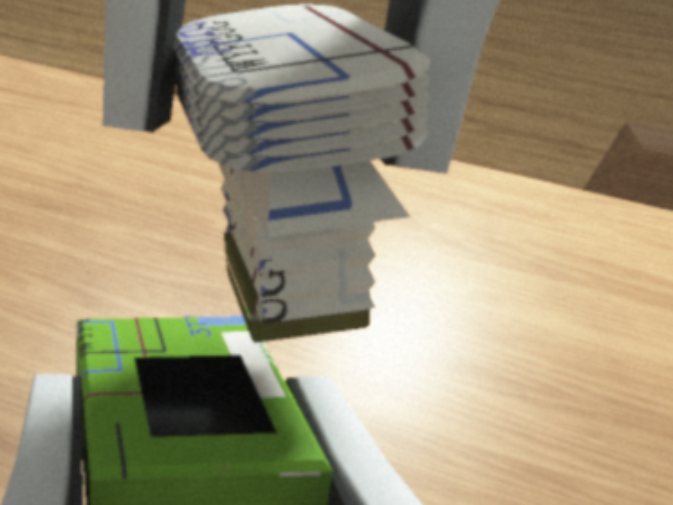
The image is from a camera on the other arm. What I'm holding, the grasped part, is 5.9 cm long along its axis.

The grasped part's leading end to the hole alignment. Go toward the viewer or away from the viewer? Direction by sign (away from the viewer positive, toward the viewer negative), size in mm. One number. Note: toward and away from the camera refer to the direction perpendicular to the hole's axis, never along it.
-15.4

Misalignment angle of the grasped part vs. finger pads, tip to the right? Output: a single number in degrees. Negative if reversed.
10.3

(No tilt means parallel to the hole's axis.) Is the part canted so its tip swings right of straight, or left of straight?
Right

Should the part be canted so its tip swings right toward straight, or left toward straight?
Left

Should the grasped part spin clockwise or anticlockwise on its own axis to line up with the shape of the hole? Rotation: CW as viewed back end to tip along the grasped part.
Anticlockwise

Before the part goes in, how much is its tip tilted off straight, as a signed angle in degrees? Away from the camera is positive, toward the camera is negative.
+6.8°

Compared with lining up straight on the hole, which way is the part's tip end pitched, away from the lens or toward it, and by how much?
Away from the lens, 6.8°

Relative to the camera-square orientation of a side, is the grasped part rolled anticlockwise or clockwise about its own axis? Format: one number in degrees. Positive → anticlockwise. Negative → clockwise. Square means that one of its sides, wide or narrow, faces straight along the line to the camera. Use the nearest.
15.1

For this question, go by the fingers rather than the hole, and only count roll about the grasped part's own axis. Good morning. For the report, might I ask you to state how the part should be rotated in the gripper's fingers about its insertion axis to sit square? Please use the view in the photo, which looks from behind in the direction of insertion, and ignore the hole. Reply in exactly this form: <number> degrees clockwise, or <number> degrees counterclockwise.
17.2 degrees clockwise

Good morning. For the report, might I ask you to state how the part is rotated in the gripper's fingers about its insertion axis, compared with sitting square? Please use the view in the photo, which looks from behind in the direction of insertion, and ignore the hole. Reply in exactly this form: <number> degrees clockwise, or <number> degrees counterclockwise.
17.2 degrees counterclockwise
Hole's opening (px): [199, 392]
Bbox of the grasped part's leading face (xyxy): [230, 266, 366, 343]
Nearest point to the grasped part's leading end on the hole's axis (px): [205, 326]
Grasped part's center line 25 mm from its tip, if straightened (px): [306, 195]
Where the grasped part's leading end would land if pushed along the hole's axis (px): [285, 364]
